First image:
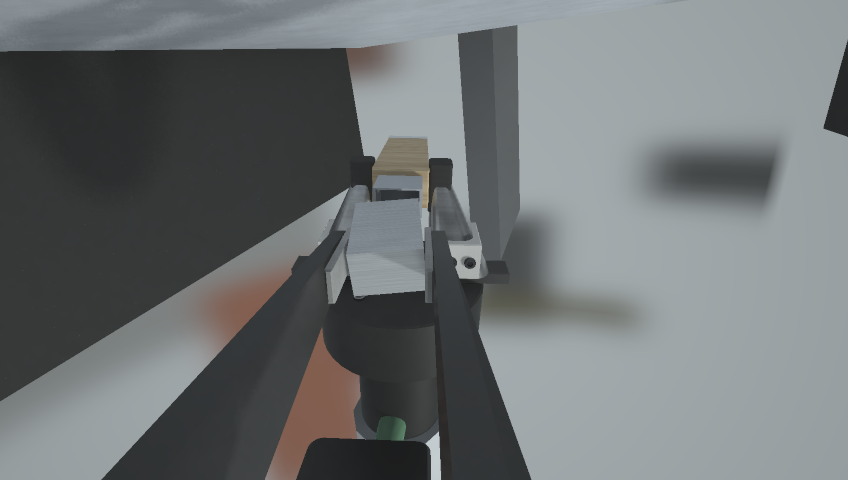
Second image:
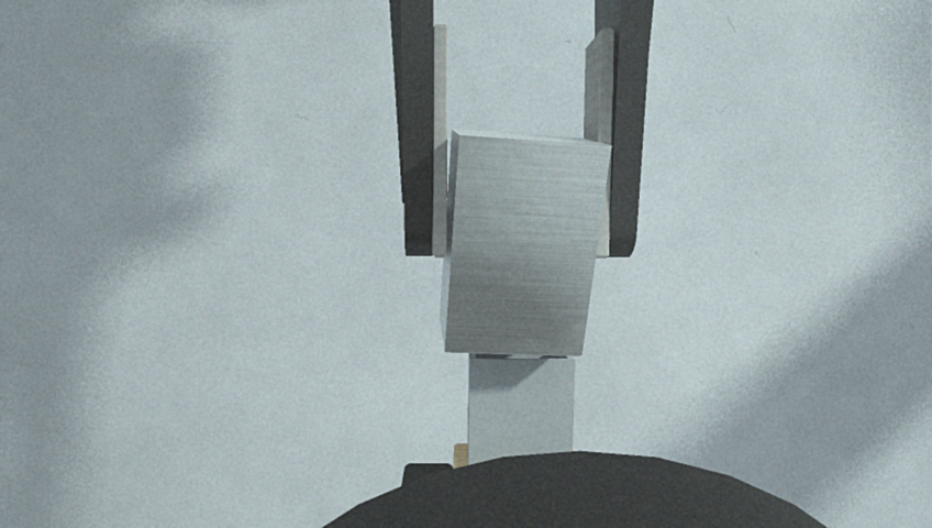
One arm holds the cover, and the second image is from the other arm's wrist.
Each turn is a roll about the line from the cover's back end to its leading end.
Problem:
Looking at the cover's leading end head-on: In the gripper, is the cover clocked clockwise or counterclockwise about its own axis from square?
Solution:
Clockwise
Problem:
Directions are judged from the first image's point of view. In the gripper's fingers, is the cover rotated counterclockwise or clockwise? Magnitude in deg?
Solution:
Counterclockwise, 3 degrees
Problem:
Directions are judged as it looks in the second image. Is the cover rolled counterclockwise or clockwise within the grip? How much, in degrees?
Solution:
Counterclockwise, 3 degrees
